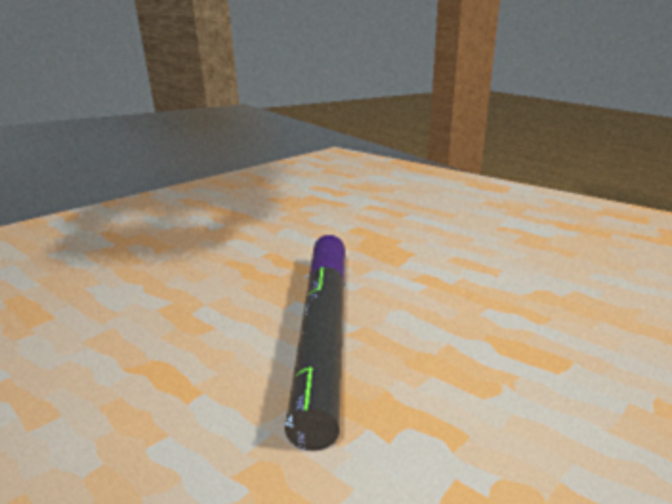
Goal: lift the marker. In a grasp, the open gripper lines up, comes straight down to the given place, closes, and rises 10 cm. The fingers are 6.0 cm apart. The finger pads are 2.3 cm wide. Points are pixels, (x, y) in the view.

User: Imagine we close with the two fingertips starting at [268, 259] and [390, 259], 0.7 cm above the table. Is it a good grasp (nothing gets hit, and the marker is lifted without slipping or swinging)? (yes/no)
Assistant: yes
